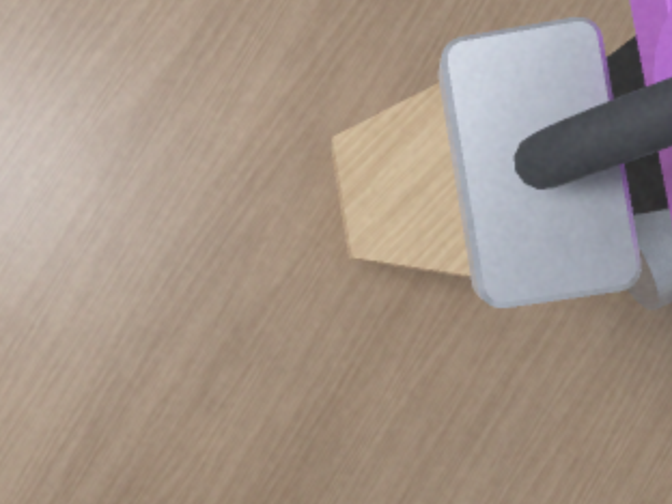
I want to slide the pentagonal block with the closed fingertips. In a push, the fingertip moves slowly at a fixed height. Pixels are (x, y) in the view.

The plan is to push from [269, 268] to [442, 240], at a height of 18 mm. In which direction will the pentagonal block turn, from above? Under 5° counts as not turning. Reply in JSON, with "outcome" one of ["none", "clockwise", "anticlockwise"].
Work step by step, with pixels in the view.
In the view, it goes mostly right.
The center of mass is at [420, 187].
The push's line passes below the center of mass.
Pushing right, below the center of mass, turns it counterclockwise.
Answer: {"outcome": "anticlockwise"}
